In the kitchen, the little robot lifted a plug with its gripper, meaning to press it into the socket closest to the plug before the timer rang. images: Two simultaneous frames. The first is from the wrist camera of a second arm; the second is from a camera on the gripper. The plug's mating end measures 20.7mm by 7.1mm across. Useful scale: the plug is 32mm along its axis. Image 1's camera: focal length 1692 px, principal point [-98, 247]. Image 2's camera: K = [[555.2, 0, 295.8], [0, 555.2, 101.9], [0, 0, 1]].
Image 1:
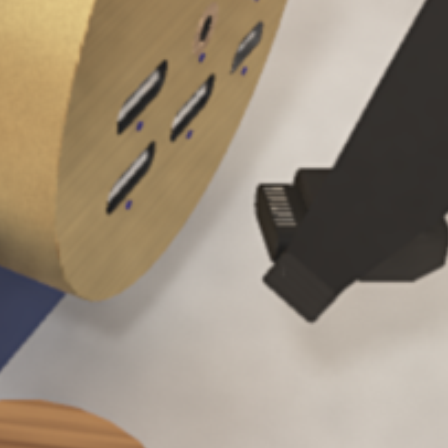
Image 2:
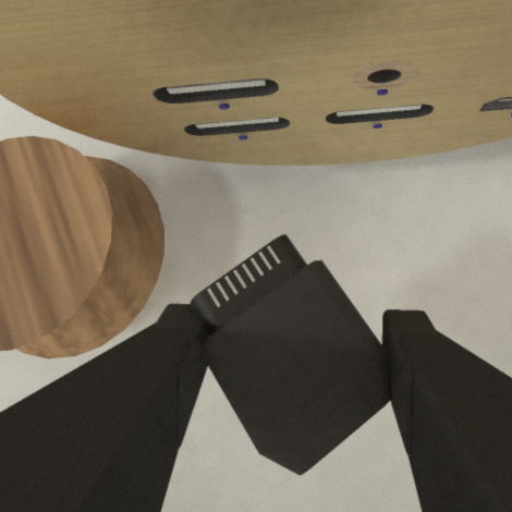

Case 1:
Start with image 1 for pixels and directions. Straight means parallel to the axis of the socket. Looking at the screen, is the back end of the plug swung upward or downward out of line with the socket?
upward
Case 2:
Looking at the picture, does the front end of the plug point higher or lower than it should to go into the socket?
lower
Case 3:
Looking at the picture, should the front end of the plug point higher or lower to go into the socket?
higher
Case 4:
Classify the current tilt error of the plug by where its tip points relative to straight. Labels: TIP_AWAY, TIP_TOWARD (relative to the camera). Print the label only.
TIP_TOWARD
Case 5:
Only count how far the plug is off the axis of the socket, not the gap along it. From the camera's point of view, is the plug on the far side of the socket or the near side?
The near side
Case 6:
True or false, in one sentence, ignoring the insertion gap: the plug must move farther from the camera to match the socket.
True, it must move farther from the camera.
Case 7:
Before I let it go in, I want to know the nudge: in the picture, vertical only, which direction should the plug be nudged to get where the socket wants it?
Down
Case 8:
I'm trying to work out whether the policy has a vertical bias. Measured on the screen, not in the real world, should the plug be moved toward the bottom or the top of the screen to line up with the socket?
Bottom
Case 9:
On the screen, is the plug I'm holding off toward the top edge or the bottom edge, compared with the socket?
top
